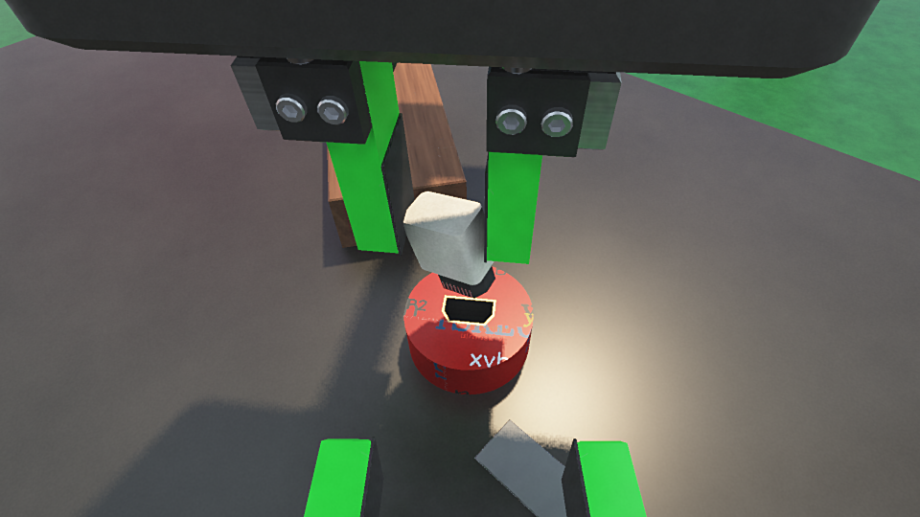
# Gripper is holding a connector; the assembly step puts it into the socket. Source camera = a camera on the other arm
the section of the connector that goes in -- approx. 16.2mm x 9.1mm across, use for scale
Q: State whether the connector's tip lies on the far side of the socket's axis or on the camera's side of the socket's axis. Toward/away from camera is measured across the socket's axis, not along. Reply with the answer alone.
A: Camera's side
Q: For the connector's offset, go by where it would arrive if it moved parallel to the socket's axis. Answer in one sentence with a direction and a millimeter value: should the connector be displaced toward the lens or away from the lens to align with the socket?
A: It should be displaced 2.7 mm away from the lens.
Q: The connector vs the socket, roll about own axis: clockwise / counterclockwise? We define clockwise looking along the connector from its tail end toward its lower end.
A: Clockwise
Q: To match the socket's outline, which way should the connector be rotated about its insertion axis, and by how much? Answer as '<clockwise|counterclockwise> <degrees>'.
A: counterclockwise 23
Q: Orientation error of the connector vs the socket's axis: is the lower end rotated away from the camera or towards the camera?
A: Towards
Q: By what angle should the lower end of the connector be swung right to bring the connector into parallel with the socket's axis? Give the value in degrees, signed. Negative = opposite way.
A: -12
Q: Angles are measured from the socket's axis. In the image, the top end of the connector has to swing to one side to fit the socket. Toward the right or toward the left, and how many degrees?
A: Toward the right, 12°
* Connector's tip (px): (466, 283)
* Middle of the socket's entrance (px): (468, 310)
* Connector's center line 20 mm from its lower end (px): (450, 238)
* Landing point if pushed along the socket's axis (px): (467, 317)
